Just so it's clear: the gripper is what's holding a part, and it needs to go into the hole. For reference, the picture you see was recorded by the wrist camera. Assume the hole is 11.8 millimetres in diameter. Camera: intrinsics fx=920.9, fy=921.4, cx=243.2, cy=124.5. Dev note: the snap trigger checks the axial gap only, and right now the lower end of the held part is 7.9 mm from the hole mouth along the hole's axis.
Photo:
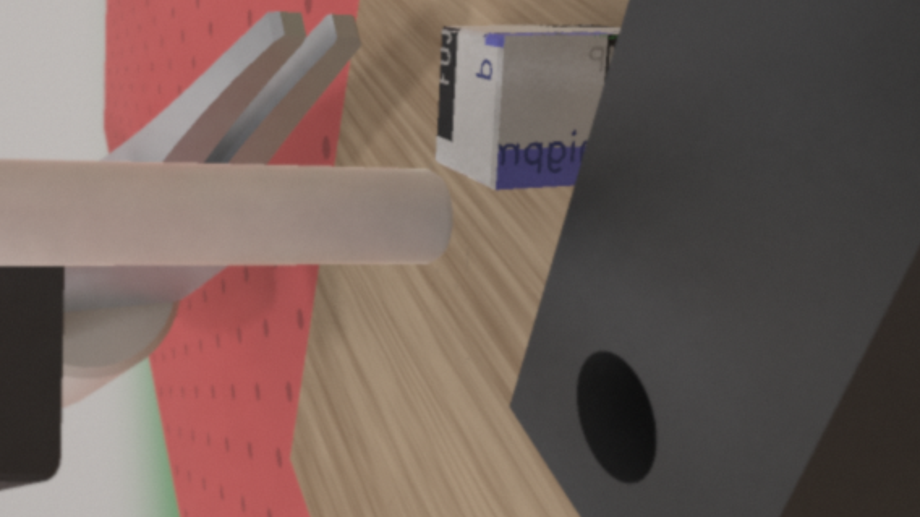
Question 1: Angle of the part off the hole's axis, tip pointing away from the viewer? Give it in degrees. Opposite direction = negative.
1.8

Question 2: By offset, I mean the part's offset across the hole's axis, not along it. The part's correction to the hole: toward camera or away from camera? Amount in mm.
Toward camera, 16.0 mm.

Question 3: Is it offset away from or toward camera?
Away

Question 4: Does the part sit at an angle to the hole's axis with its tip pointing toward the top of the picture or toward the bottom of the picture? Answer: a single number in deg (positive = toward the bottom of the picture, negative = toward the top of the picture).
3.6

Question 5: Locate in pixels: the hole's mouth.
(614, 415)

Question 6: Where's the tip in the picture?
(432, 216)

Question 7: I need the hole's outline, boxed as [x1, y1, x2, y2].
[576, 350, 656, 483]

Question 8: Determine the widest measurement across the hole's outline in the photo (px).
137 px

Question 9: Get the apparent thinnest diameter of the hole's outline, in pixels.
73 px

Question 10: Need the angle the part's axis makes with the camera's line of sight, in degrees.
63.6°

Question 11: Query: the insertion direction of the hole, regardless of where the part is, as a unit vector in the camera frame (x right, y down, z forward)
[0.97, -0.03, 0.24]

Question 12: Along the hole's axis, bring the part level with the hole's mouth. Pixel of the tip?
(496, 212)

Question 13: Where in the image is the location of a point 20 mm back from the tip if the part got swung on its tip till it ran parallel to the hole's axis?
(260, 227)

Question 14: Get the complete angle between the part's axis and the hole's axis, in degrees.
4.0°
